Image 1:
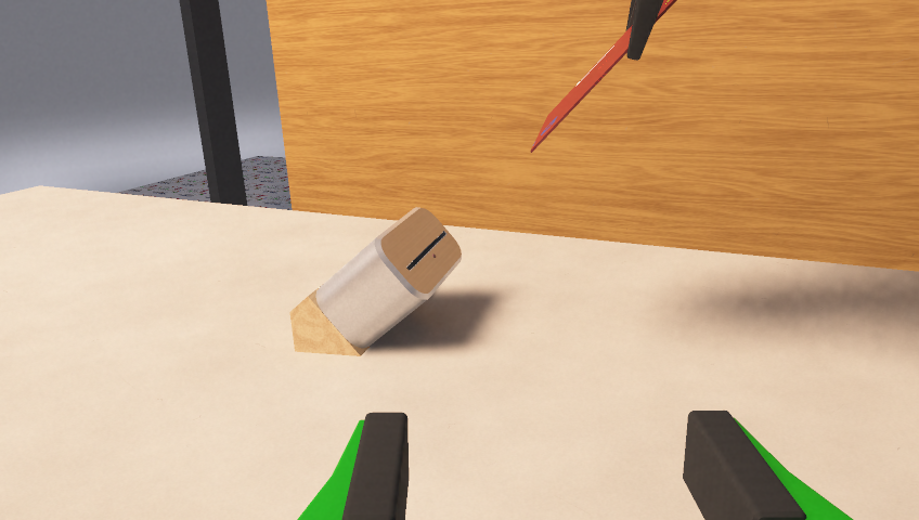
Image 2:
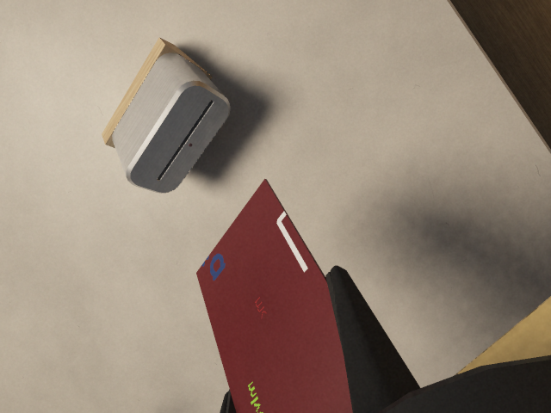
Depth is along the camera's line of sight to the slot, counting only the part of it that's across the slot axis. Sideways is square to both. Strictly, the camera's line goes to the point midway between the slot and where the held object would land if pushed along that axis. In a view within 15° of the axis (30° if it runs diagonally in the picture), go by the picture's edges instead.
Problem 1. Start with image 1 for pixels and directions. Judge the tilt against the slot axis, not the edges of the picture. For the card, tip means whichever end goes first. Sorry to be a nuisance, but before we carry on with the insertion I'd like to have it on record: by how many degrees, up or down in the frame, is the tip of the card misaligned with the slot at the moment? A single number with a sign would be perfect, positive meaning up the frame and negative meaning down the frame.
-6.0°
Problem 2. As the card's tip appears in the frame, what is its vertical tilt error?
Tip tilted down
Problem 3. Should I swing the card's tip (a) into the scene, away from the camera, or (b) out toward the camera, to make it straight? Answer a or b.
b
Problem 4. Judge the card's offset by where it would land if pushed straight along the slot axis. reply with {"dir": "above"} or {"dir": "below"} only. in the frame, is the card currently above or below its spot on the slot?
{"dir": "above"}
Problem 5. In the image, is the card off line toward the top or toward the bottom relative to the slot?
Toward the top
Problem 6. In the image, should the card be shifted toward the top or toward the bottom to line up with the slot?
Toward the bottom
